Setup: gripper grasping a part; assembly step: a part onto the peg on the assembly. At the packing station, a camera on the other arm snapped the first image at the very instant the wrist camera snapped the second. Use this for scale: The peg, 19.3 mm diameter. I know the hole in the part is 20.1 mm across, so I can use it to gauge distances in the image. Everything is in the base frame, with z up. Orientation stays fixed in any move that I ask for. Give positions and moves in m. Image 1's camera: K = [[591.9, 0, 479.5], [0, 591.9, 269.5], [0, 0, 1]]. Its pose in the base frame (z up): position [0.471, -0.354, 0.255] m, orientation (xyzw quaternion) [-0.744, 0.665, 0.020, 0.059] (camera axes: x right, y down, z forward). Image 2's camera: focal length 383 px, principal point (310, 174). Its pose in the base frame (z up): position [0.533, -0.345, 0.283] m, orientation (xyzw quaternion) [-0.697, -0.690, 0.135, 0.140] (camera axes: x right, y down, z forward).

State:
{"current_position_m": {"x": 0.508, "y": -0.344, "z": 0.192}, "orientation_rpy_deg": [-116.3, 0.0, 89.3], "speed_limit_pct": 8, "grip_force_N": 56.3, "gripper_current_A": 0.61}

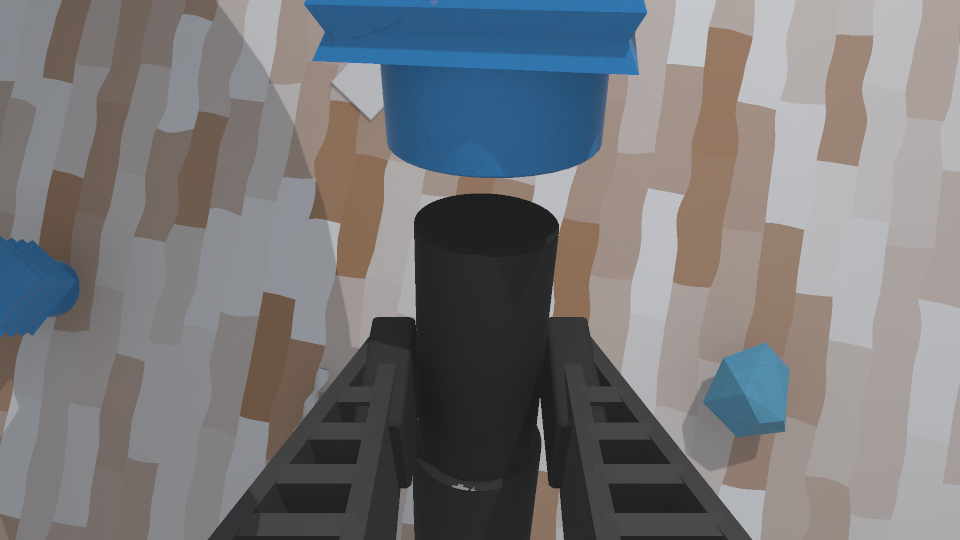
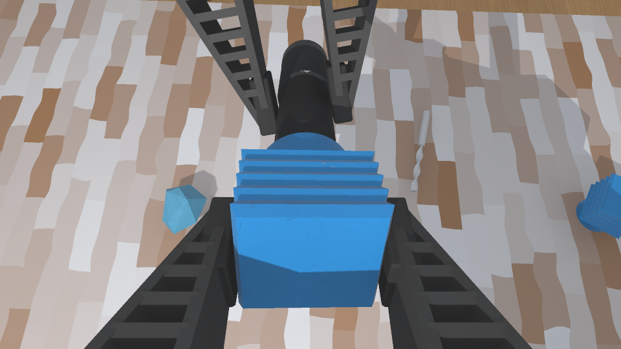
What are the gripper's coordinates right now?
{"x": 0.508, "y": -0.344, "z": 0.192}
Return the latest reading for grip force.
56.3 N
